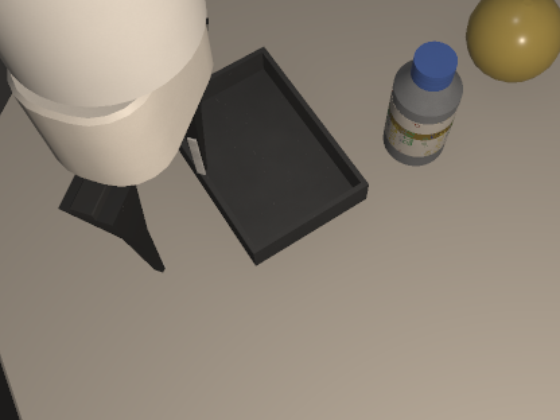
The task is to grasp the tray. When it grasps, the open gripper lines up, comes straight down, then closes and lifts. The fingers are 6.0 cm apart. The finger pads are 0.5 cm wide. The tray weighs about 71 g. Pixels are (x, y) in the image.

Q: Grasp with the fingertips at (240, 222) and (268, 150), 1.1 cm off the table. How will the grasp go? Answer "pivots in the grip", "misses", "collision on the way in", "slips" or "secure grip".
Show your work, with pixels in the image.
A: Way in: a finger hits the tray at (235, 216).
Answer: collision on the way in
